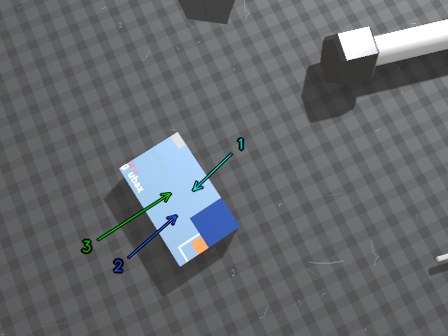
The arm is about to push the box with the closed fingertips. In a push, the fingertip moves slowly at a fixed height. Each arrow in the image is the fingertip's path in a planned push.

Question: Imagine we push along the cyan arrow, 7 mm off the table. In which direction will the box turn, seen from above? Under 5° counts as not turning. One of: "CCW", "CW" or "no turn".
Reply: no turn
